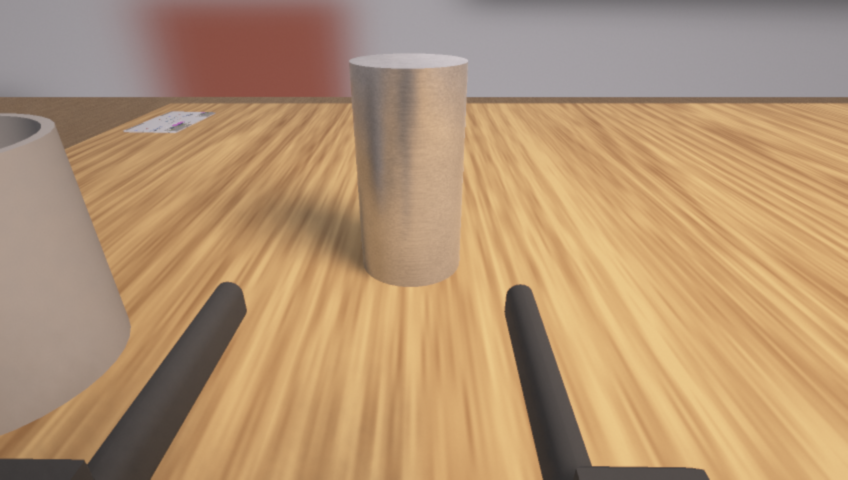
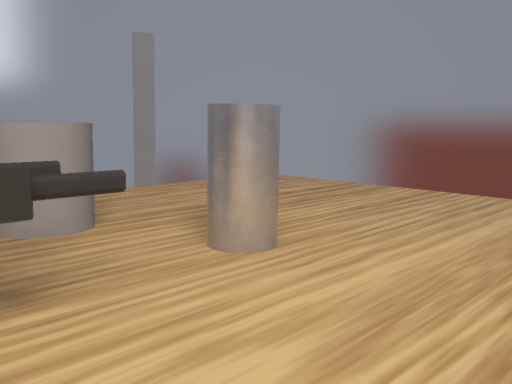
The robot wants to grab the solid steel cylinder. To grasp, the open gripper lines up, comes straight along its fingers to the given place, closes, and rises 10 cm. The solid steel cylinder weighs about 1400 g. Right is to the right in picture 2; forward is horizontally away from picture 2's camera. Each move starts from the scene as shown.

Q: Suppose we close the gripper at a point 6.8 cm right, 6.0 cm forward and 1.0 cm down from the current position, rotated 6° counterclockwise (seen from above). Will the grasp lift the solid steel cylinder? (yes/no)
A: no

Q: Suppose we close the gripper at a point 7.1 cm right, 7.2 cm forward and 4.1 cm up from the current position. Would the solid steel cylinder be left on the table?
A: Yes

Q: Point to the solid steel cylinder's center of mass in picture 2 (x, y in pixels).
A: (243, 175)

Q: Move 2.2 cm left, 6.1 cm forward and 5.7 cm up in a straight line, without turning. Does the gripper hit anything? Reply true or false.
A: false

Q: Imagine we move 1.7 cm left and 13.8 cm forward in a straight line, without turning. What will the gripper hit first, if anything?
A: The mug
